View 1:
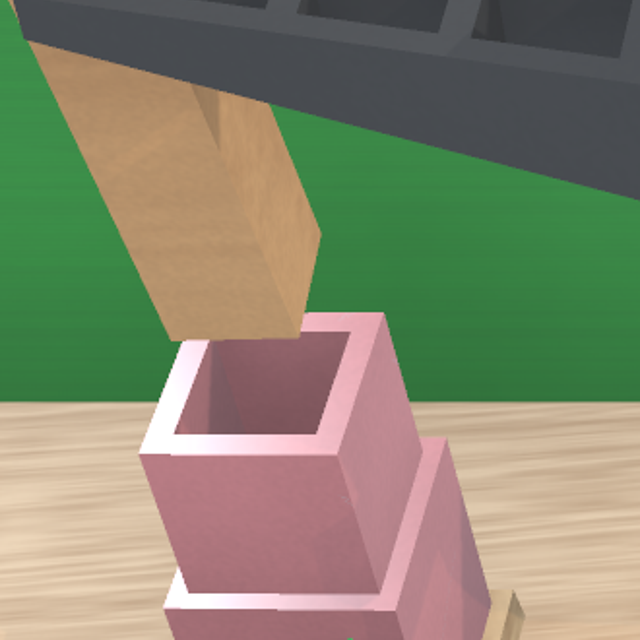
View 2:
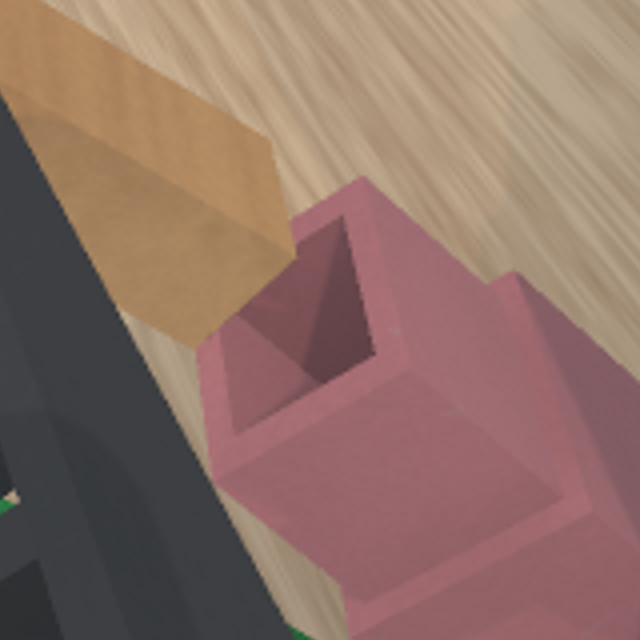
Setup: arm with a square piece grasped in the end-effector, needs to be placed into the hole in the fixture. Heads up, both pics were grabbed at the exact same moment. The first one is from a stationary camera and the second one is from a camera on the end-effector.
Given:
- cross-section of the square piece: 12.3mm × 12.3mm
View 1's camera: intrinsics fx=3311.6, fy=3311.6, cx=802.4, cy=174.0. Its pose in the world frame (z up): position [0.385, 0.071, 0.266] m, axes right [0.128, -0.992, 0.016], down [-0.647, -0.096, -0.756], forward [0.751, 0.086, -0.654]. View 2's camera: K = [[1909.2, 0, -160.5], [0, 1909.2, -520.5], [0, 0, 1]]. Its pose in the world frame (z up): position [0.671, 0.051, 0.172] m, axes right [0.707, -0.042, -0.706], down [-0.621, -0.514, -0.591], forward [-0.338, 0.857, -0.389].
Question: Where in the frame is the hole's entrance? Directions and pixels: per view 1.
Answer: [263, 381]

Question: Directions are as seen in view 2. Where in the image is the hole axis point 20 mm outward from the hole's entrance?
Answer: [126, 185]

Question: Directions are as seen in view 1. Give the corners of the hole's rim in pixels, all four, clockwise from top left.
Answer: [212, 332], [351, 331], [316, 434], [173, 434]

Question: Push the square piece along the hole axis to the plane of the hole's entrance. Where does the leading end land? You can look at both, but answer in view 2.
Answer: [313, 311]

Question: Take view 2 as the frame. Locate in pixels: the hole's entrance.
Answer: [290, 323]

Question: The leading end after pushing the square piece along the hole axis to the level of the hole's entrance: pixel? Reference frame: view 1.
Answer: [271, 364]

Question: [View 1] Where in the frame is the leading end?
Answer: [247, 288]

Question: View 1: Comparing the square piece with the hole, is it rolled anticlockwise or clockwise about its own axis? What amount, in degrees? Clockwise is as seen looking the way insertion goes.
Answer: anticlockwise, 2°

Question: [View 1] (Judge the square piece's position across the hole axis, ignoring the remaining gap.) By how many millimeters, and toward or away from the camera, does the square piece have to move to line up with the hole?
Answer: 2 mm toward the camera.

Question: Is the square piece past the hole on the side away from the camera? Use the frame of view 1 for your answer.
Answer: Yes

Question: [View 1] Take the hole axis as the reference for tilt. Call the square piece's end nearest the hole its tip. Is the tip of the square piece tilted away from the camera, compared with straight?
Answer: Yes

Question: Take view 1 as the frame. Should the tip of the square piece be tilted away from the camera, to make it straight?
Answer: No

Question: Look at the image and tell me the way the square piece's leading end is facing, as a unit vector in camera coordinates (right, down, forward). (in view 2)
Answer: [0.82, 0.54, 0.20]

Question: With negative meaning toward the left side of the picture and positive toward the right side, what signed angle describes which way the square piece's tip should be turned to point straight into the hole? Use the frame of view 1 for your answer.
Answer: -4°

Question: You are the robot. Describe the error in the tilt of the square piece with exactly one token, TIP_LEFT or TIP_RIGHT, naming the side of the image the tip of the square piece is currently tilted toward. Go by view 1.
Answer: TIP_RIGHT

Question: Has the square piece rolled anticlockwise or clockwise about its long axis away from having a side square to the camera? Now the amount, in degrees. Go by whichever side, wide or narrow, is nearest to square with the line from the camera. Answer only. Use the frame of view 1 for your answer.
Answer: clockwise, 29°

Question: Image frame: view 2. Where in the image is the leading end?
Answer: [235, 244]

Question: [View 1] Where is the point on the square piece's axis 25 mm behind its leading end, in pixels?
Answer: [171, 114]

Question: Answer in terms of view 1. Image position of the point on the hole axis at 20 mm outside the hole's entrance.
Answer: [212, 223]
